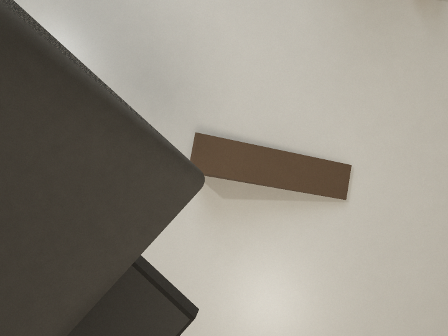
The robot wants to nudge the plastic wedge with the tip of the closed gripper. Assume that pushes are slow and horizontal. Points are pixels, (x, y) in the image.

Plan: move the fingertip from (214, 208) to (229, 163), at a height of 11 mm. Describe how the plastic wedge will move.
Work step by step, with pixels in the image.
In the image, it goes mostly up.
The center of mass is at (251, 164).
The push's line passes left of the center of mass.
Pushing up, left of the center of mass, turns it clockwise.
Answer: It slides, and turns clockwise by about 15° (seen from above).
